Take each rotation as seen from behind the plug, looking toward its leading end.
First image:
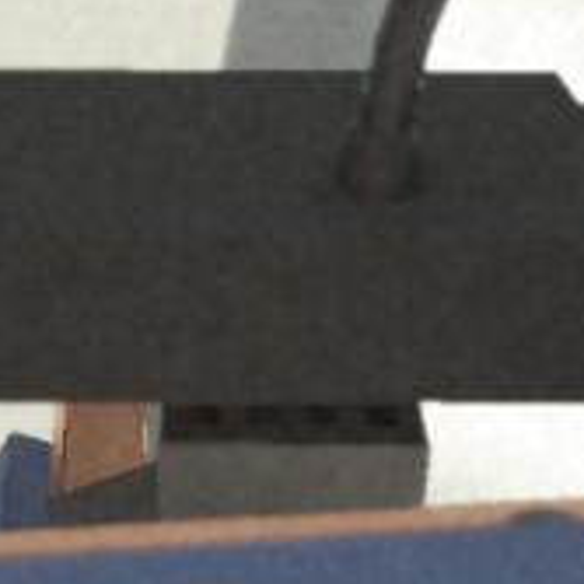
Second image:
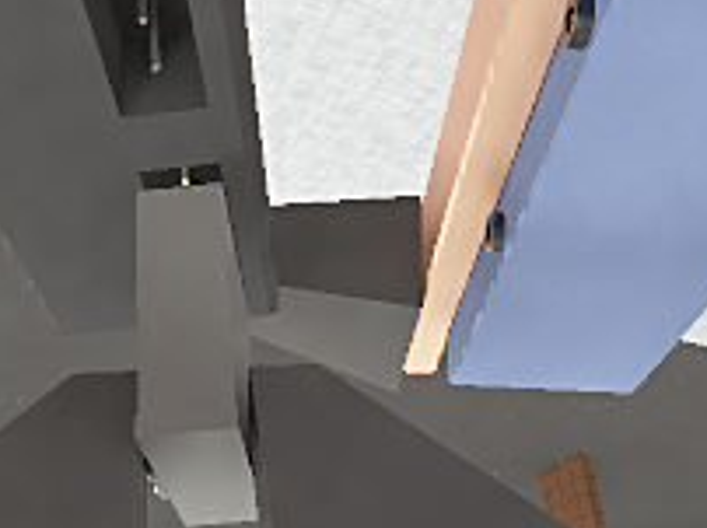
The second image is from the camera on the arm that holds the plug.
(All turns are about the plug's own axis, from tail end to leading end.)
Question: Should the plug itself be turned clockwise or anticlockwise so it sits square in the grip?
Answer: clockwise
